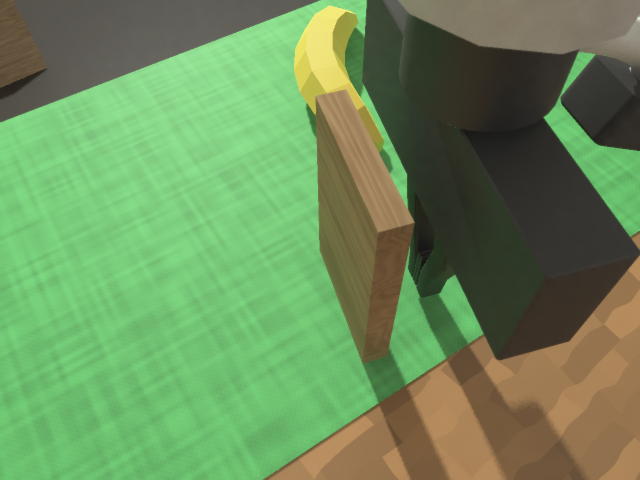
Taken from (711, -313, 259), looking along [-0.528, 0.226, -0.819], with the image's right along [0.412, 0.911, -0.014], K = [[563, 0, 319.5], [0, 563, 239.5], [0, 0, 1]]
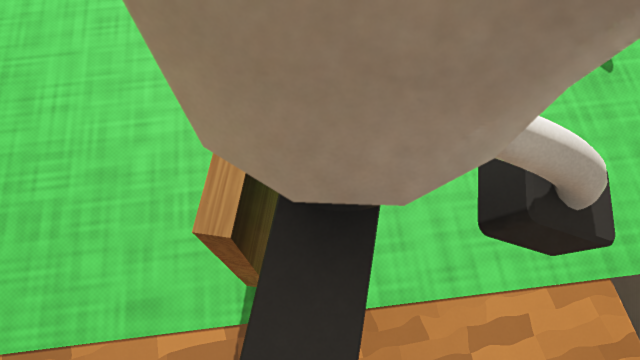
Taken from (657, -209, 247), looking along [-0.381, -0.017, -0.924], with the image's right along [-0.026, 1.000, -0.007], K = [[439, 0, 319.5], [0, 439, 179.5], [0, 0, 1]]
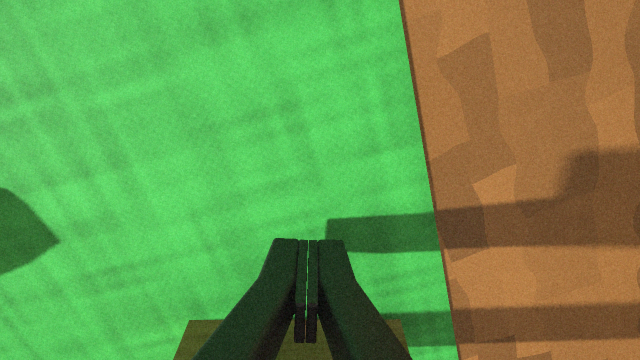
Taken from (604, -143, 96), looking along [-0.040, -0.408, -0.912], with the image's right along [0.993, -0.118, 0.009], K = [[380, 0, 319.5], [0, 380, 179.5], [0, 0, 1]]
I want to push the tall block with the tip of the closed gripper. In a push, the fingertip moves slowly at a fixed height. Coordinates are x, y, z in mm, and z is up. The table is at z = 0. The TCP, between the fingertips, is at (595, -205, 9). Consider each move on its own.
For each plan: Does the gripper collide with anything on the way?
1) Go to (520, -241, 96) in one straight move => Yes.
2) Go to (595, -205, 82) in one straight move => No.
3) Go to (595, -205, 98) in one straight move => No.
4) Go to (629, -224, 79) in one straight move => No.
